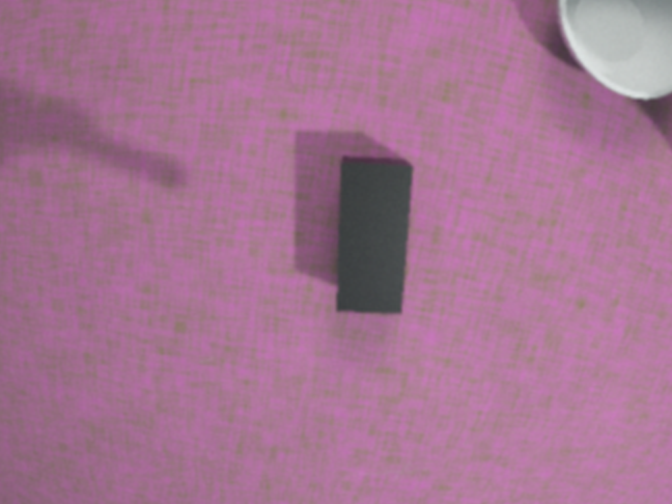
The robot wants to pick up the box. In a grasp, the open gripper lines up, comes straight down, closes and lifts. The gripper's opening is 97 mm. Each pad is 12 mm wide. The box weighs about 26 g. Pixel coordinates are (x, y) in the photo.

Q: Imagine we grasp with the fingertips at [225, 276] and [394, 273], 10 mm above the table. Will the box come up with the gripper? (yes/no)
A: no
